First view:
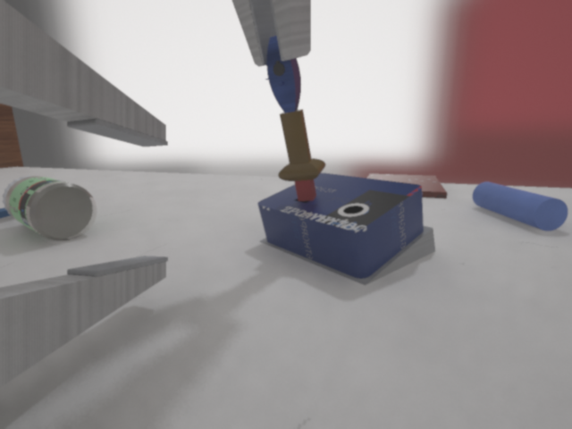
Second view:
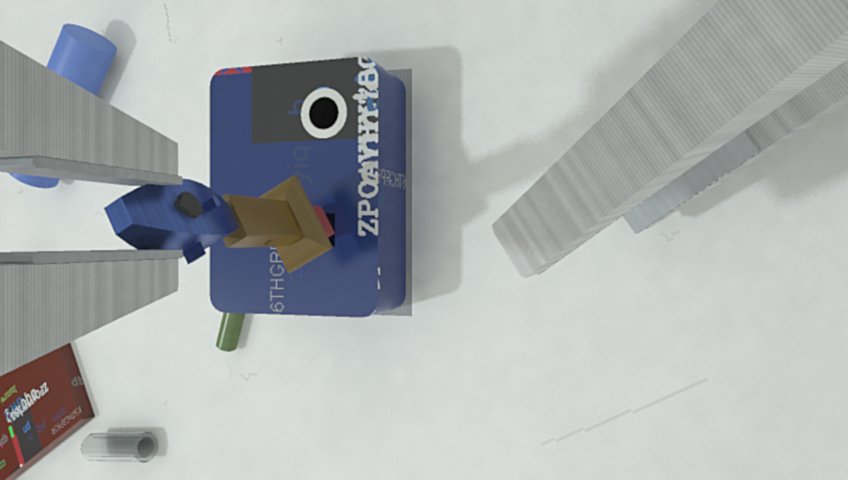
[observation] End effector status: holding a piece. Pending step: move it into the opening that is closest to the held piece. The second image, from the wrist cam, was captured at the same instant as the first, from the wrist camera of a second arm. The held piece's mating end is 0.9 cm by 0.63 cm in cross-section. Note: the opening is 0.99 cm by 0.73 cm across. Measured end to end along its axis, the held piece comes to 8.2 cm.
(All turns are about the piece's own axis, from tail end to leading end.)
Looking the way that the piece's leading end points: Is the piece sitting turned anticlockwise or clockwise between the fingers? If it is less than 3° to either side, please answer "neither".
anticlockwise

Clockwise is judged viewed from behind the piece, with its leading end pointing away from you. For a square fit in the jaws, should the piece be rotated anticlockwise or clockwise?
clockwise

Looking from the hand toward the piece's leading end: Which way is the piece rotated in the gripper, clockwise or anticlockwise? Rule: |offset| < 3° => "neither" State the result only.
anticlockwise
